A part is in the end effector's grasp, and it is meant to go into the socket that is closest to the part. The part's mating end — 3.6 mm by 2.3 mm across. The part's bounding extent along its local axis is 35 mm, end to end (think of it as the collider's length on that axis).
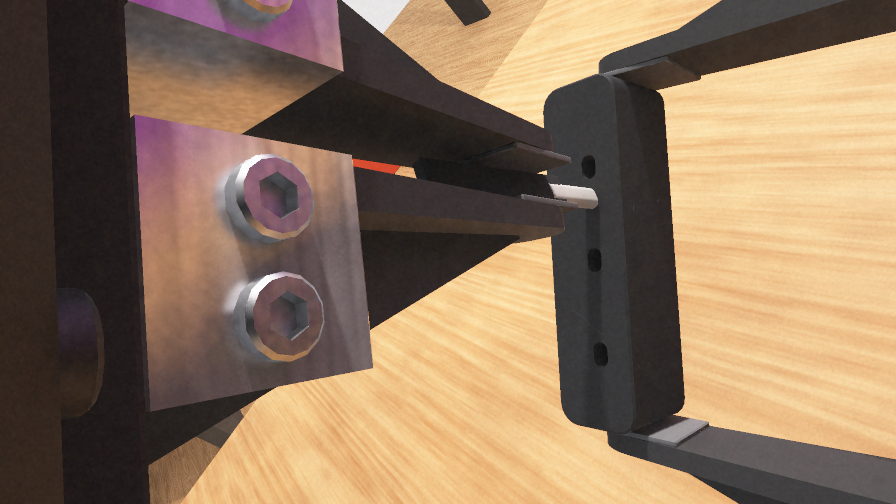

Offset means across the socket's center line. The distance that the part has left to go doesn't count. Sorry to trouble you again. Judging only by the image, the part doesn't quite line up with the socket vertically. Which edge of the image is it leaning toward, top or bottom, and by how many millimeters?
Bottom, 5.2 mm
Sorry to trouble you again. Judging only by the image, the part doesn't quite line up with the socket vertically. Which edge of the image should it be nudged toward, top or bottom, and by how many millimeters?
Top, 5.2 mm
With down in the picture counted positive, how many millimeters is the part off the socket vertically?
5.2 mm
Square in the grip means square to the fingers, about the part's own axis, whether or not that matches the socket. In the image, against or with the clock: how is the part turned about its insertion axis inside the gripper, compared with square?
against the clock
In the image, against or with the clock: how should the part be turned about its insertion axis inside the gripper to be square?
with the clock
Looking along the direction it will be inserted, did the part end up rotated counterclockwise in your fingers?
Yes
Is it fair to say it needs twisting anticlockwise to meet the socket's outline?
No
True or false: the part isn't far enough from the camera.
True
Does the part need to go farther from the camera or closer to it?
Farther from the camera, by 1.8 mm.
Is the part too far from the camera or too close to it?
Too close to the camera, by 1.8 mm.
